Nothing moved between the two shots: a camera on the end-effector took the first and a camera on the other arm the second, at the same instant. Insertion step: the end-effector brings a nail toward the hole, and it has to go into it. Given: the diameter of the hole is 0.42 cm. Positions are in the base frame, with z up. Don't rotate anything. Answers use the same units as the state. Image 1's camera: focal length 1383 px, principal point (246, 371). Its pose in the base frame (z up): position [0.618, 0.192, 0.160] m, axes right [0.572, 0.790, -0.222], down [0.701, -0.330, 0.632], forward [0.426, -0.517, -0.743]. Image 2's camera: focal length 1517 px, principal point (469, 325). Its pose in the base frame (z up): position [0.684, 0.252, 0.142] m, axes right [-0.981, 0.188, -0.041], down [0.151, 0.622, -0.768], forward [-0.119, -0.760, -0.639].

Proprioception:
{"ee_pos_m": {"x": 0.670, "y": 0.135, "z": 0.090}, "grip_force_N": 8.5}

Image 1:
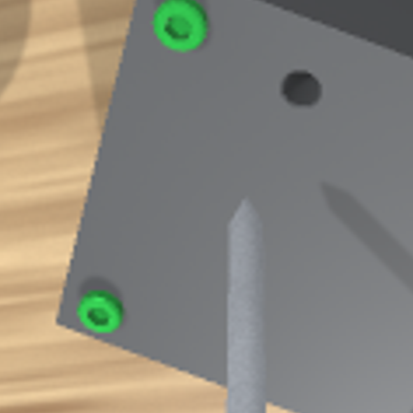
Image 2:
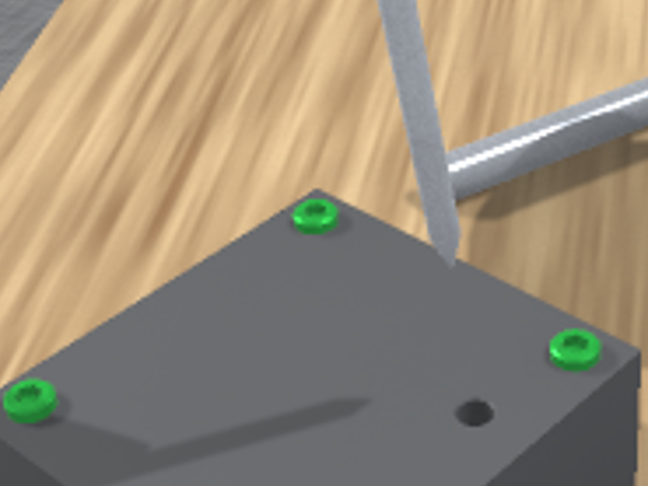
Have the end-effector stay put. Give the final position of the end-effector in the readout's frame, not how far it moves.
{"x": 0.670, "y": 0.135, "z": 0.090}
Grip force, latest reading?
8.5 N
